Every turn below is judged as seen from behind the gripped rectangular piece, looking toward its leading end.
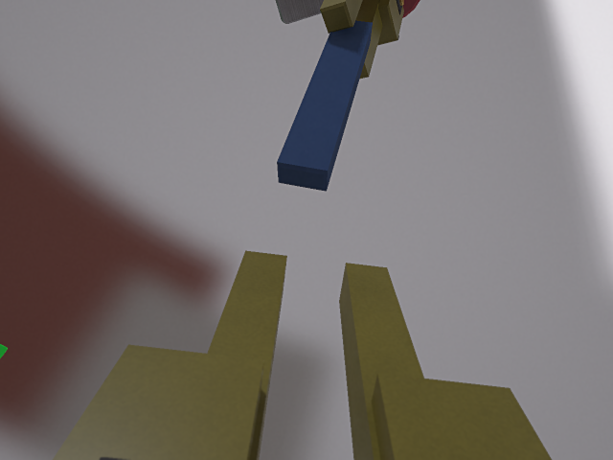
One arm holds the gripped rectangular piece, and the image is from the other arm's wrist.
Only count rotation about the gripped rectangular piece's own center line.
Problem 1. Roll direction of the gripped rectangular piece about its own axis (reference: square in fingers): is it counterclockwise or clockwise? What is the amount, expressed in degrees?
counterclockwise, 22 degrees
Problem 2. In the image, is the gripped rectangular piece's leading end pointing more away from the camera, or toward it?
toward
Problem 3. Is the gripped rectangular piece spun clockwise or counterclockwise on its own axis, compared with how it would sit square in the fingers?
counterclockwise
